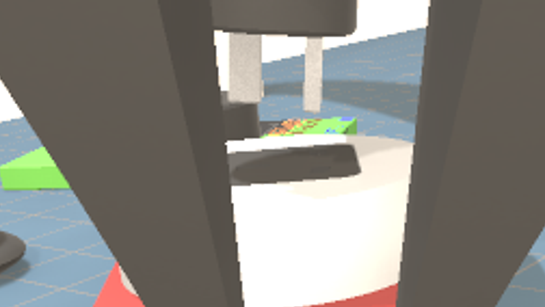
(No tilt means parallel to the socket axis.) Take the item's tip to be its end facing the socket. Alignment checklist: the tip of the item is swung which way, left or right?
left
